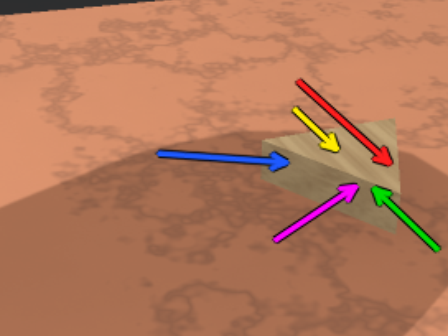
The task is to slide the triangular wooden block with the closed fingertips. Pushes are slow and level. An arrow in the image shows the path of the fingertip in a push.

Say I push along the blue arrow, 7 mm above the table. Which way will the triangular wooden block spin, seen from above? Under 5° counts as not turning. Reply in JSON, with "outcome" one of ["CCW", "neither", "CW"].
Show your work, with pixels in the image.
The push goes from (159, 153) to (285, 162).
In the image, it goes mostly right.
The center of mass is at (350, 168).
The push's line passes through the center of mass.
Pushing right, through the center of mass, slides it with almost no turn.
Answer: {"outcome": "neither"}
